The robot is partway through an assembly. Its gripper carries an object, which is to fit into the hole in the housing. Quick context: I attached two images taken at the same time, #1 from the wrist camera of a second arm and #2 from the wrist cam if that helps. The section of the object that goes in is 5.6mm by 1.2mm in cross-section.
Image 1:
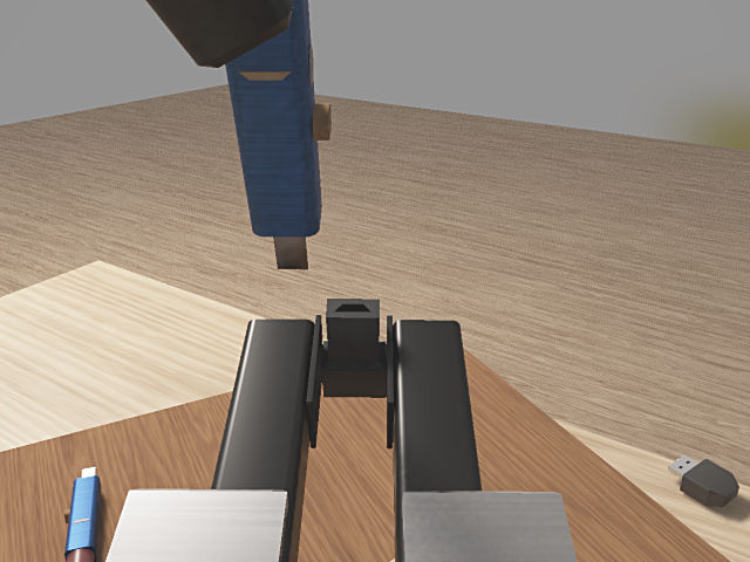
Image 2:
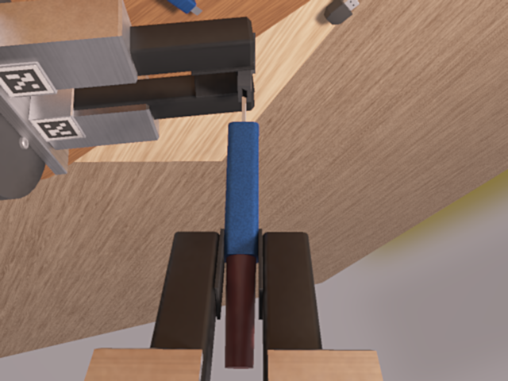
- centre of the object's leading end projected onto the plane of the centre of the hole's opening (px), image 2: (244, 76)
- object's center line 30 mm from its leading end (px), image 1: (277, 124)
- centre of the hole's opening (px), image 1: (352, 308)
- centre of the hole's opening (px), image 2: (244, 94)
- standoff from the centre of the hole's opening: 10.5 mm
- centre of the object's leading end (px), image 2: (244, 101)
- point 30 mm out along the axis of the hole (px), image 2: (242, 165)

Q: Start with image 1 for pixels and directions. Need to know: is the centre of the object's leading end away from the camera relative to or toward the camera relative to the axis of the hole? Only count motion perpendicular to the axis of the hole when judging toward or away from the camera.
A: away

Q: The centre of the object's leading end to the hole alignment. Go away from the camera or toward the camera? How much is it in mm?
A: toward, 1.5 mm
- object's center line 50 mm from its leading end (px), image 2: (241, 238)
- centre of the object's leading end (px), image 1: (293, 267)
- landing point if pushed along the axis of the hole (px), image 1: (297, 306)
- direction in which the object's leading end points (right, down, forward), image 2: [0.01, -0.91, 0.41]
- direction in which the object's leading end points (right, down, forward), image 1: [0.00, 0.71, 0.71]
